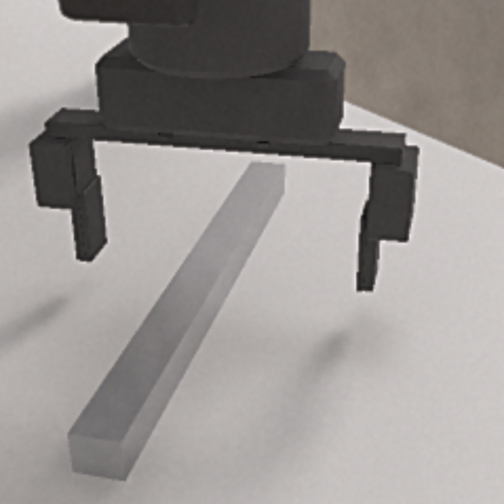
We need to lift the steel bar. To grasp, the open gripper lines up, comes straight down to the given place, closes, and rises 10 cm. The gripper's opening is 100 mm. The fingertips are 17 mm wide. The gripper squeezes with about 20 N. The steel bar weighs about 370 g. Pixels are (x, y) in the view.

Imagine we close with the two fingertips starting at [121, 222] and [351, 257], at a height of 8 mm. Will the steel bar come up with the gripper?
Yes
